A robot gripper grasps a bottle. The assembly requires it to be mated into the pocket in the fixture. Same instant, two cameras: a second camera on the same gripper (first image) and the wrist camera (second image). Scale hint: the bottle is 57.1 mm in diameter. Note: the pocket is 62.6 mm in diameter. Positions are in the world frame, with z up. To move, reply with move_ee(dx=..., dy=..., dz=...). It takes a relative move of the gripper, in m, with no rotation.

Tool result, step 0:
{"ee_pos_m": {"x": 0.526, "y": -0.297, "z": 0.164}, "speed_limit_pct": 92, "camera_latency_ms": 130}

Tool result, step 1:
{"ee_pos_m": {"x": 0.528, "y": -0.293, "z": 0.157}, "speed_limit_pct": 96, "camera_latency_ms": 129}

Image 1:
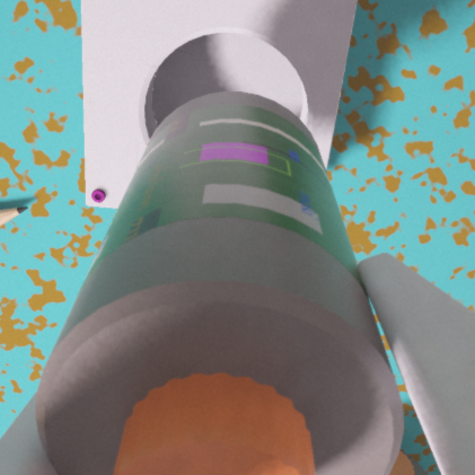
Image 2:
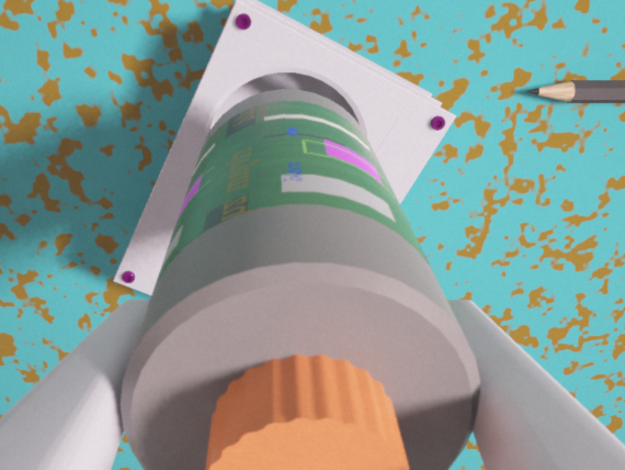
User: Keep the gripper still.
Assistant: move_ee(dx=0.000, dy=0.000, dz=0.000)
